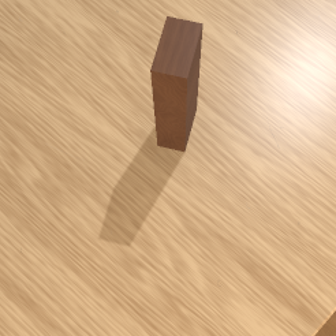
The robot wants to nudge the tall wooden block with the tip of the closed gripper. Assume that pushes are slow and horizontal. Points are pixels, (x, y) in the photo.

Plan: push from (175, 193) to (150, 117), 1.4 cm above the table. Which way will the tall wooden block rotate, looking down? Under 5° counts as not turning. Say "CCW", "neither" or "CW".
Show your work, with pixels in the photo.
In the photo, it goes mostly up.
The center of mass is at (177, 93). Projected to the push's height, it's at (177, 116).
The push's line passes left of the center of mass.
Pushing up, left of the center of mass, turns it clockwise.
Answer: CW
